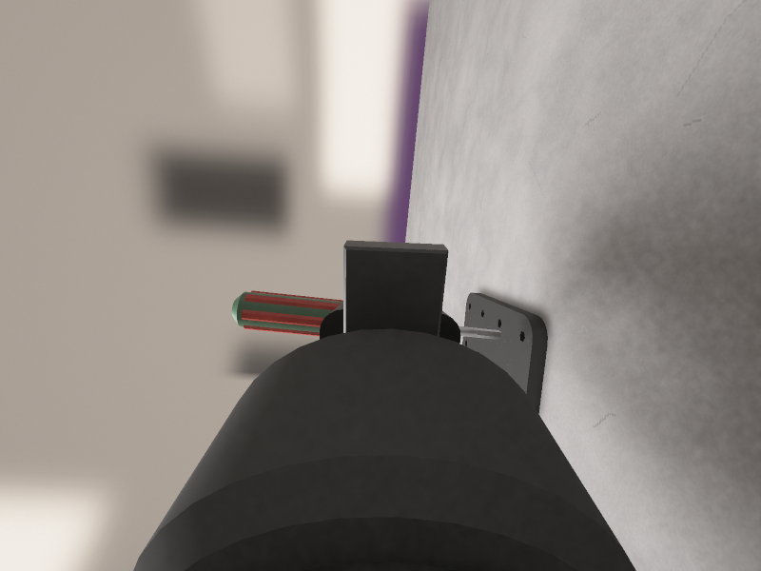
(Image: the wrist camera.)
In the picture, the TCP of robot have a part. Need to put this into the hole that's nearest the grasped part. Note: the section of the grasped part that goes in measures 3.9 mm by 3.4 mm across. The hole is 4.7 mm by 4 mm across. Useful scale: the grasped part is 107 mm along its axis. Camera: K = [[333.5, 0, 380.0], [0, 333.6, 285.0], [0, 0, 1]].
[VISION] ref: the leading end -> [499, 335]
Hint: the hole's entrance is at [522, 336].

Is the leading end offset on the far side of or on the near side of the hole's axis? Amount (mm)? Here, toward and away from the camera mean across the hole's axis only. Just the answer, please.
far side, 0.8 mm
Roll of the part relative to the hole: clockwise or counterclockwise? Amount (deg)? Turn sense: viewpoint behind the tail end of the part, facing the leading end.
Unclear from this view: somewhere between 35° clockwise and 15° counterclockwise. I'd look again from closer, or from another side.
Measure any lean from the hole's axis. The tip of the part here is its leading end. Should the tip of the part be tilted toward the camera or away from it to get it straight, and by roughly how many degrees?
Toward the camera, 2°
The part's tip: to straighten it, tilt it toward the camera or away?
Toward, by 2°.
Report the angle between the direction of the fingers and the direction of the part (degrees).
88°
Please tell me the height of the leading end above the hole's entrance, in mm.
9.2 mm
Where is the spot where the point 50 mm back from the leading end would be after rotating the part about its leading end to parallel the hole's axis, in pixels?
[378, 327]
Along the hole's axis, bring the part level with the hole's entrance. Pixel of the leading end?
[521, 336]
